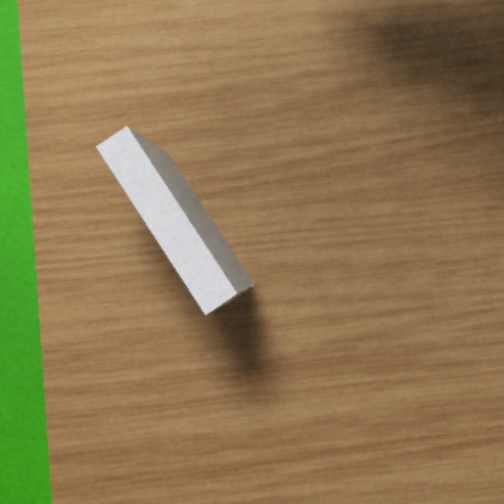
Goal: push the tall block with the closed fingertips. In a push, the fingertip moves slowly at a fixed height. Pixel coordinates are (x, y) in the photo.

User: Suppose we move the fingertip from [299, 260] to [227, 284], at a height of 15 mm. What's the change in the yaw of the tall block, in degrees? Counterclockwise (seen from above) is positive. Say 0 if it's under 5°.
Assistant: -21
